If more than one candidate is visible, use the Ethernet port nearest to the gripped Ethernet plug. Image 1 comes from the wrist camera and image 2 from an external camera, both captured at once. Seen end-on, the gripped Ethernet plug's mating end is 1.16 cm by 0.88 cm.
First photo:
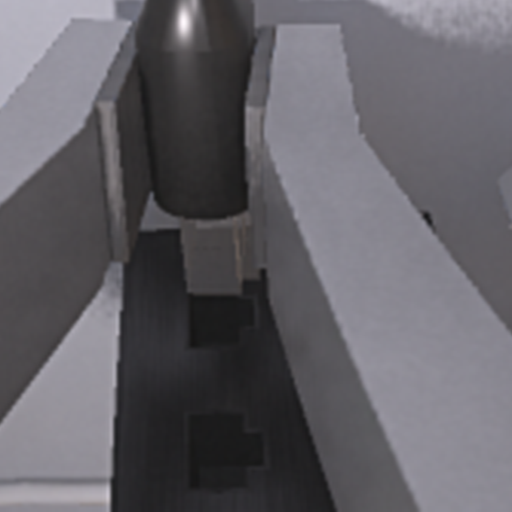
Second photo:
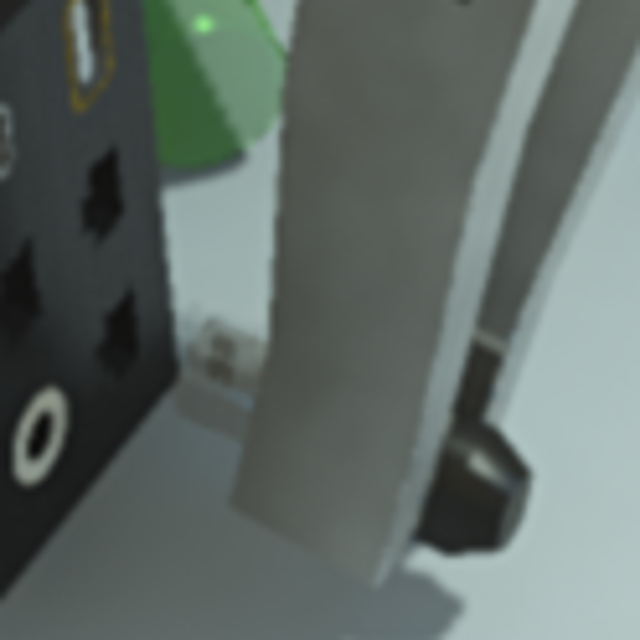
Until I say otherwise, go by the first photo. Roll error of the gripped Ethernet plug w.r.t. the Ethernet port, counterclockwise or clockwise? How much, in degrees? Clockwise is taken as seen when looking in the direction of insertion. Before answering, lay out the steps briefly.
Across its tip, its midline runs from (184, 266) to (251, 268)
Matched to the Ethernet port, that would run from (184, 268) to (251, 266)
So it's rolled about 6° clockwise
Answer: clockwise, 6 degrees
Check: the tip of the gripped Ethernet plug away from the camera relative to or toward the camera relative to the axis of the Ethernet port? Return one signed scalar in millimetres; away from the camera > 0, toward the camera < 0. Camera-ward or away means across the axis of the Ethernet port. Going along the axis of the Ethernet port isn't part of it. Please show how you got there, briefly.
The first photo: tip at (218, 267), Ethernet port at (213, 314)
The second photo: tip at (194, 365), Ethernet port at (122, 336)
Let g be the gap along the axis, d the offset away from the first photo's camera, and s the offset to the right in the first photo
s ≈ 1.5 mm
In the first photo it looks 6.4 mm out along the axis: 0.61 g + 0.79 d - 0.01 s = 6.4
In the second photo it looks 9.7 mm out along the axis: 0.91 g + 0.33 d - 0.26 s = 9.7
Solving: g = 11.3 mm, d = -0.6 mm
Answer: -0.6
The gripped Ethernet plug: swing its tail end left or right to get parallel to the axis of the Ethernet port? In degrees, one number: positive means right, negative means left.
-1
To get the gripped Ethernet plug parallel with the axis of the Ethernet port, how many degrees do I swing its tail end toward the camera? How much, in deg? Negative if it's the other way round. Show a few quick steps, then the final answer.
If it were straight, the gripped Ethernet plug would be seen about 40° from end-on
It's seen about 49° from end-on
Its tail end leans 49 - 40 = 9° away from the camera, so its tip points toward the camera
Answer: 9
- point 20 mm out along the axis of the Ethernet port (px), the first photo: (200, 223)
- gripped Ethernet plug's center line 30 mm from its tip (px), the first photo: (200, 83)
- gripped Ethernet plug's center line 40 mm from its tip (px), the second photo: (475, 493)
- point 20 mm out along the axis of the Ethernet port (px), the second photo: (260, 381)
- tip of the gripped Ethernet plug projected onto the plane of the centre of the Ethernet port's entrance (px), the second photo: (115, 340)
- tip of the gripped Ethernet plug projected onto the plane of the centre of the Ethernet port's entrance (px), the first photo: (224, 316)
